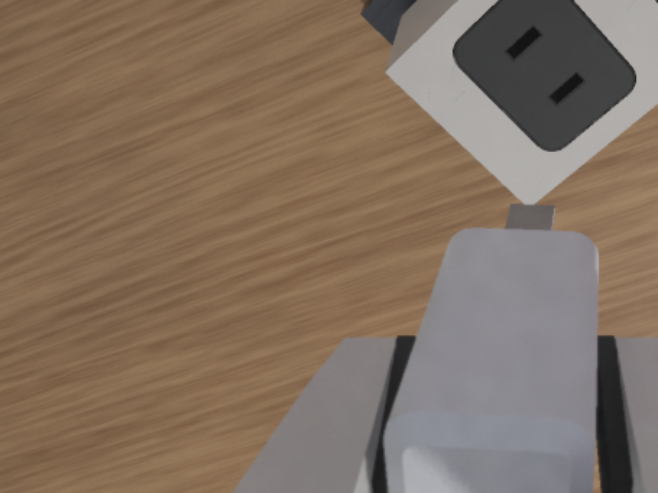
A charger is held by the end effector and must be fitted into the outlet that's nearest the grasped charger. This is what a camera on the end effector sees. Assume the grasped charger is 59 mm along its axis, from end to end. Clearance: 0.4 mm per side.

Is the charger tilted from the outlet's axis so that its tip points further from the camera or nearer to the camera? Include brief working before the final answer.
If it were straight, the charger would be seen about 32° from end-on
It's seen about 26° from end-on
Its rear end leans 32 - 26 = 6° nearer to the camera, so its tip points further from the camera
So: further

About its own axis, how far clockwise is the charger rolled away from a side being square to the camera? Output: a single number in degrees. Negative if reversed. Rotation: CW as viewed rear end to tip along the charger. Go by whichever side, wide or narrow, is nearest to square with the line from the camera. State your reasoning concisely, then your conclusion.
Across its tip, its midline runs from [510, 247] to [553, 249]
Square to the camera, that would run from [511, 245] to [553, 251]
So it's rolled about 8° anticlockwise
So: -8

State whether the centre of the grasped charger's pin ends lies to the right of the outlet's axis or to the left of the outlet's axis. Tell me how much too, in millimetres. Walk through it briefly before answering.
Tip at [532, 248], outlet at [545, 67]
Gap along the axis ≈ 61.1 mm
Pushed straight in, it lands at [528, 84]
Its miss has a component of 17.3 px to the left
Scale that way ≈ 5.04 px/mm
Offset = 17.3 / 5.04 = 3.4 mm
So: left, 3.4 mm

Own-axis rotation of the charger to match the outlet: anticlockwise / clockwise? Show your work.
Across its tip, its midline runs from [510, 247] to [553, 249]
Matched to the outlet, that would run from [516, 260] to [548, 235]
So it's rolled about 43° clockwise
So: anticlockwise

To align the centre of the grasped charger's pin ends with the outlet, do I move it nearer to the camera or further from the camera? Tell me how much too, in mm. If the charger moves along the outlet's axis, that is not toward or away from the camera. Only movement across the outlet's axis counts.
nearer, 3.5 mm

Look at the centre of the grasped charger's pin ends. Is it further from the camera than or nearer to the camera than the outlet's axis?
further

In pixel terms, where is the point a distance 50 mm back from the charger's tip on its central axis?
[497, 466]

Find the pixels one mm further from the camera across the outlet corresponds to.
4.9

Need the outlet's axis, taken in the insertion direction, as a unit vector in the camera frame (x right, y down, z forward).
[0.00, -0.61, 0.79]
